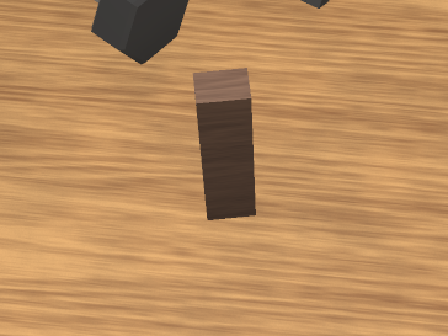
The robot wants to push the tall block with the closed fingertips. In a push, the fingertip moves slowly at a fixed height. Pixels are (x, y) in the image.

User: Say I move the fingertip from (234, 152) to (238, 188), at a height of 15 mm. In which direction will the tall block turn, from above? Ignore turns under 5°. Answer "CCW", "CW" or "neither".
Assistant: CW
